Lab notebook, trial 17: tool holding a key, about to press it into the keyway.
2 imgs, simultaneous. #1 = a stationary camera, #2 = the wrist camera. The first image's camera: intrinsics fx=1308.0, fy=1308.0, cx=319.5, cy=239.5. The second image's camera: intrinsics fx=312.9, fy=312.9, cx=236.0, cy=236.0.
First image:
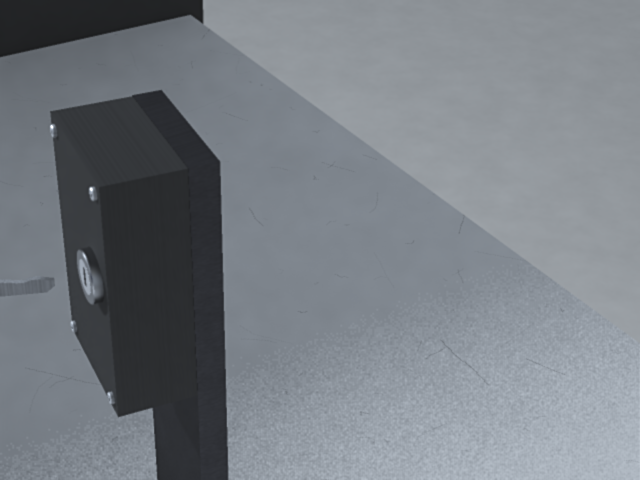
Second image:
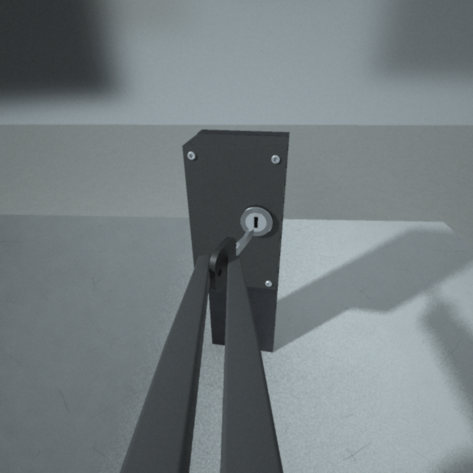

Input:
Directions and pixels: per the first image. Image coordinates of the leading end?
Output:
[54, 281]
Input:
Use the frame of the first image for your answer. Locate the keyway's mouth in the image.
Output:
[84, 277]
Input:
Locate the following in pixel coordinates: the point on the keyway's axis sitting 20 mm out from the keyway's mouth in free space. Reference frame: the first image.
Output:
[30, 289]
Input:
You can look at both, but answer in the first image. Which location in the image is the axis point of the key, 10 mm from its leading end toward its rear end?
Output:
[26, 284]
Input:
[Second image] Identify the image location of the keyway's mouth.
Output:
[255, 222]
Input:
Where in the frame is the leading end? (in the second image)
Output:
[252, 230]
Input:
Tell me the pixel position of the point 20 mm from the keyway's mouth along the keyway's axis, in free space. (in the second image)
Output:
[251, 238]
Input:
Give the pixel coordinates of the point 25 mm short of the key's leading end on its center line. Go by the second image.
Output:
[234, 250]
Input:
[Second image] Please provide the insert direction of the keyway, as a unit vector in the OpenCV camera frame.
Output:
[0.18, -0.50, 0.85]
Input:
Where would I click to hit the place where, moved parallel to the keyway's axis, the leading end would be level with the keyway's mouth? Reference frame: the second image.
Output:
[254, 221]
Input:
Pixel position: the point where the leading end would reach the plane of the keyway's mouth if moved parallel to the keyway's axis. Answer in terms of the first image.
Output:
[84, 274]
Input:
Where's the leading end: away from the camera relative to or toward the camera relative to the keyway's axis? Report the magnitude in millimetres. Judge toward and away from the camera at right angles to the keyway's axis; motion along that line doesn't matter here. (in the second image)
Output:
Toward, 0.3 mm
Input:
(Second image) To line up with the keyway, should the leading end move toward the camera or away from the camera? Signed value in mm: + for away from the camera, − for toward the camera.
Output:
0.3
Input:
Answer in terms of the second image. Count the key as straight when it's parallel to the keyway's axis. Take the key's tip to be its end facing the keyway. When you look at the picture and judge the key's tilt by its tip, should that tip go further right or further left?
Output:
The tip should go further left.
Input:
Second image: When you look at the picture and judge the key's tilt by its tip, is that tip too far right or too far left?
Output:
The tip is too far right.
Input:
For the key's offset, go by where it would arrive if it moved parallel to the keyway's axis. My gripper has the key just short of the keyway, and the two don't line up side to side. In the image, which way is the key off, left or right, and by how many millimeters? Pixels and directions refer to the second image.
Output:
Left, 0.9 mm
